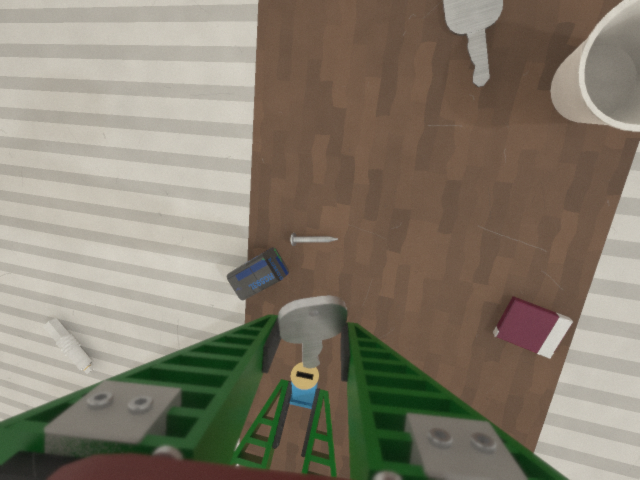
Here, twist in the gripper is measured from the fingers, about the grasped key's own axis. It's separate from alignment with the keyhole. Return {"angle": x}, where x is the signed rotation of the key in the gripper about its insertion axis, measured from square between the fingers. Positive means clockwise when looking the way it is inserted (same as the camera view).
{"angle": -16}
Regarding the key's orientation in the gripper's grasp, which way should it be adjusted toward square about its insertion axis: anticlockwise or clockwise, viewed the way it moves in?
Clockwise
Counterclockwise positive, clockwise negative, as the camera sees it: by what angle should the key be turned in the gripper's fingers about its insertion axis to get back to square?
-16°
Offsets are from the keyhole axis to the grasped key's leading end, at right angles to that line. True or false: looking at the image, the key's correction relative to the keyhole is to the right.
False
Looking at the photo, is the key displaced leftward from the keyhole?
No
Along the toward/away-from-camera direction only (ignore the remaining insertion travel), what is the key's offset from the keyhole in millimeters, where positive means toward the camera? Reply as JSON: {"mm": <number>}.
{"mm": 3}
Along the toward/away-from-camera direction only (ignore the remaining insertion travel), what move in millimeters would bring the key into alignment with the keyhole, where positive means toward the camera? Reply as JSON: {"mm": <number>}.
{"mm": -3}
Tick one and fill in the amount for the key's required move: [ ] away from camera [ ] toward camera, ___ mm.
Away from camera, 3 mm
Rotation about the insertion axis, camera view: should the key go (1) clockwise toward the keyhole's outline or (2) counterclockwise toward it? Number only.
1
